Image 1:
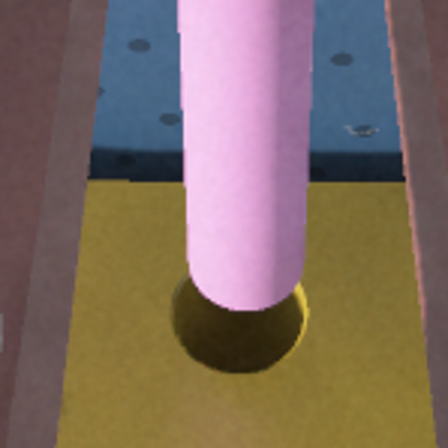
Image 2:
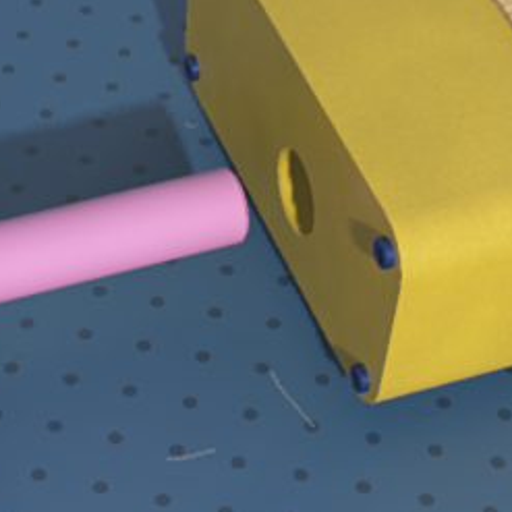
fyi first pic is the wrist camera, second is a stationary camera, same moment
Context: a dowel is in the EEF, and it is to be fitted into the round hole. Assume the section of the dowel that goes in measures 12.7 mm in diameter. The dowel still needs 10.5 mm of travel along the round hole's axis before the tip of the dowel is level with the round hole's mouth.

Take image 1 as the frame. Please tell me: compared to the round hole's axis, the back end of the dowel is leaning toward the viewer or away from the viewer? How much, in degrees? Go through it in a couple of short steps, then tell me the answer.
Tip at [246, 262]
30 mm back along its center line: [246, 103]
If it were straight, that would be at [249, 102]
The difference has a component of 0.3 px toward the viewer
At about 8.38 px/mm, that's 0.3 / 8.38 = 0.0 mm
Its back end leans asin(0.0 / 30) = 0° that way
Final answer: 0°
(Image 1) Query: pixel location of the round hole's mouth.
[238, 311]
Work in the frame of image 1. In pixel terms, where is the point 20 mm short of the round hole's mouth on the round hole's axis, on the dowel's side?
[240, 215]
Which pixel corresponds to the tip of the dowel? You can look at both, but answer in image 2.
[236, 203]
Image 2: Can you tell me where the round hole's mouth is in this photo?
[295, 193]
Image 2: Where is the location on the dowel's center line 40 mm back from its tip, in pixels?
[8, 259]
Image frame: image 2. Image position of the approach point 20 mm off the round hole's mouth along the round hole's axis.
[185, 219]
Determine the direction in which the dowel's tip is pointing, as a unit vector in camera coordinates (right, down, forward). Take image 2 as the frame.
[0.94, -0.27, 0.21]
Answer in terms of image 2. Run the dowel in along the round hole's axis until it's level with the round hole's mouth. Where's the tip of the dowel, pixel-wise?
[294, 190]
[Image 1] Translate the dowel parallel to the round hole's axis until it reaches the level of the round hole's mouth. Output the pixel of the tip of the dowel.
[245, 311]
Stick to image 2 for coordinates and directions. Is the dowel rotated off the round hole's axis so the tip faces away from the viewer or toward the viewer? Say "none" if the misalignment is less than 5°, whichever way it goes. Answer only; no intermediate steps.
none
